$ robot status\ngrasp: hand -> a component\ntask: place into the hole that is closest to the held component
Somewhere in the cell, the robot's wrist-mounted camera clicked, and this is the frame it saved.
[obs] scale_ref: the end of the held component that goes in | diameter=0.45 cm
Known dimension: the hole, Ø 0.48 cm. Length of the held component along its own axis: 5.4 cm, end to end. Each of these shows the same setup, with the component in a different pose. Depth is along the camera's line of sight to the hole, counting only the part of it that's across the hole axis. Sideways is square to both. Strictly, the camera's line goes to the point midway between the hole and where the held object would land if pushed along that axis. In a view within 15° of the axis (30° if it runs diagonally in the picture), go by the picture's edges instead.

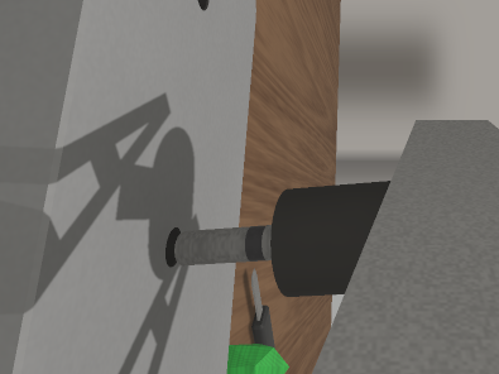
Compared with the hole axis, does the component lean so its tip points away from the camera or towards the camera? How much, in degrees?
away, 9°
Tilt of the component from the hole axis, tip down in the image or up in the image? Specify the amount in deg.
down, 3°
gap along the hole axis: 2 mm

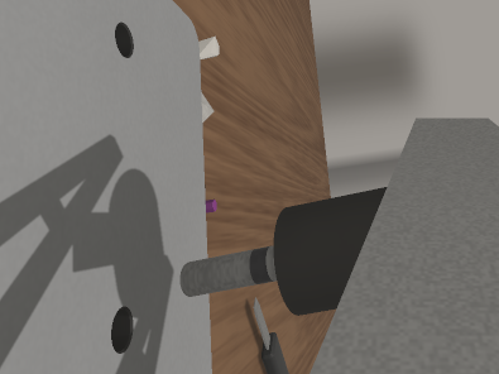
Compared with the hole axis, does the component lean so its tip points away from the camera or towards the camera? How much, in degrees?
away, 10°
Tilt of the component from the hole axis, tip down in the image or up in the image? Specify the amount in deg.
down, 2°
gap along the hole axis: 6 mm

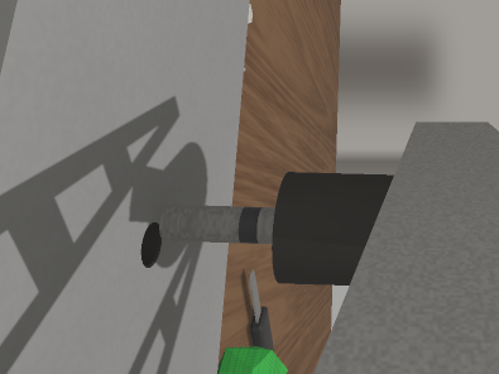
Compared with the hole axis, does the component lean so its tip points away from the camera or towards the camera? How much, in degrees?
away, 1°
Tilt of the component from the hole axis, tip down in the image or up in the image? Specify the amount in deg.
up, 2°
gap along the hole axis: 0 mm

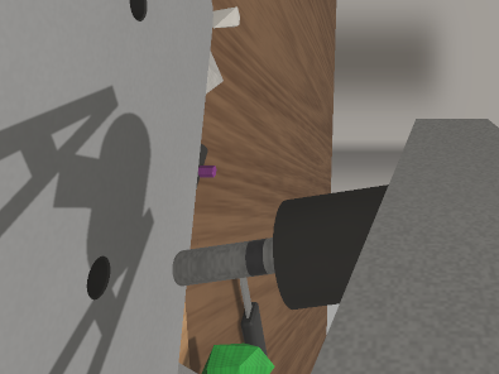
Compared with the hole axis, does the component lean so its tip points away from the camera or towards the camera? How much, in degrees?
away, 8°
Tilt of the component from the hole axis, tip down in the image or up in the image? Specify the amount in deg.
down, 7°
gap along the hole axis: 10 mm

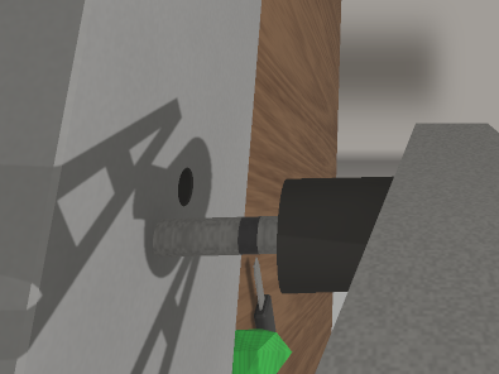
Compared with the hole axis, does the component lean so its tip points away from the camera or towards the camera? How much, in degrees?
towards, 3°
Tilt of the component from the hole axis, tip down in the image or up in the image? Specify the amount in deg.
down, 1°
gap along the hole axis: 0 mm

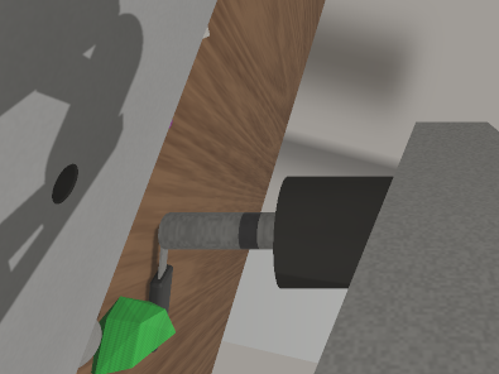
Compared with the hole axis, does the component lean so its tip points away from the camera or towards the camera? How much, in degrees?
away, 9°
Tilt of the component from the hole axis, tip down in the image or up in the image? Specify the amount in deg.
down, 13°
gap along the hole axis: 15 mm

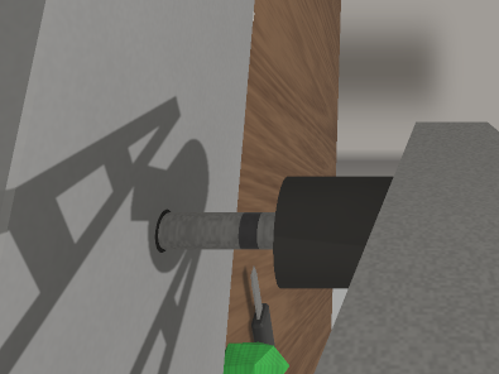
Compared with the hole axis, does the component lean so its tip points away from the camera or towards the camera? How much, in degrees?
0°
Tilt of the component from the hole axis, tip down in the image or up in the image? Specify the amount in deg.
0°
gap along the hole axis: 0 mm
